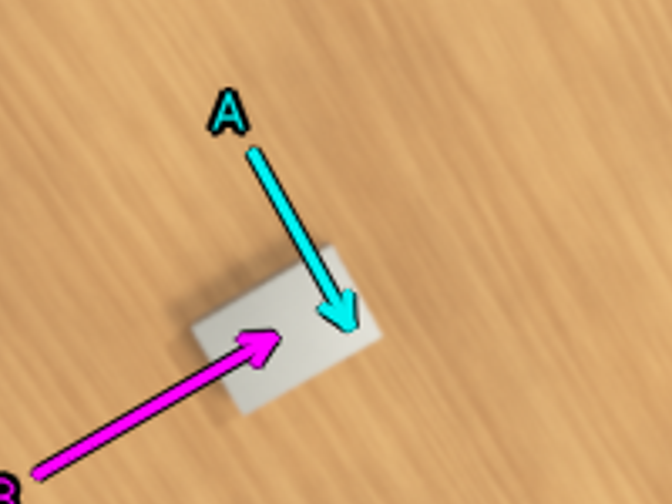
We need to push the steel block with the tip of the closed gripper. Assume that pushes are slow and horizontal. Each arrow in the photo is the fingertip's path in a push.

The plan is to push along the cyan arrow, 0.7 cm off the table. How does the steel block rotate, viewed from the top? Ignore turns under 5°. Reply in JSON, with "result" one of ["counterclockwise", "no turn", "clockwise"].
{"result": "clockwise"}
